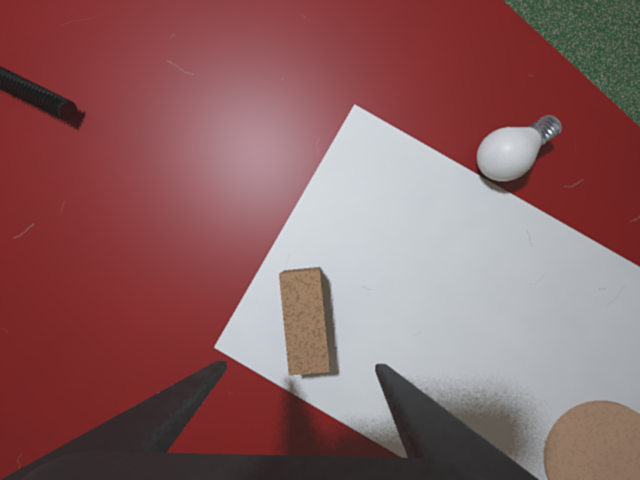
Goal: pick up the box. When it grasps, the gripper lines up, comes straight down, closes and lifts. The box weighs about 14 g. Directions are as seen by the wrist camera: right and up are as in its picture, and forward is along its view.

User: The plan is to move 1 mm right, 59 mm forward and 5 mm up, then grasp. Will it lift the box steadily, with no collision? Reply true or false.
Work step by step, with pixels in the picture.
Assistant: Open fingertips: (254, 323) and (361, 325)
Their height above the table: 37 mm
Way in: clear.
Between the pads: nothing. They close 8 mm short of it.
Answer: false

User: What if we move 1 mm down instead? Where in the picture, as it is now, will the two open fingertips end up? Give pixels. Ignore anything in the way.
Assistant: (227, 367) and (375, 370)

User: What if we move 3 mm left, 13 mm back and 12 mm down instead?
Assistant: (211, 404) and (372, 407)

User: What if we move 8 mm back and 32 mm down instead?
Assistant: (221, 443) and (378, 446)

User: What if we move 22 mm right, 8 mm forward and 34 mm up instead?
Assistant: (276, 290) and (417, 292)

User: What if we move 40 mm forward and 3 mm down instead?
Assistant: (246, 345) and (363, 347)

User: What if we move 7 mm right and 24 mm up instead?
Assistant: (241, 315) and (389, 317)

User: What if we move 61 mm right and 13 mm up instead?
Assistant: (355, 339) and (503, 341)
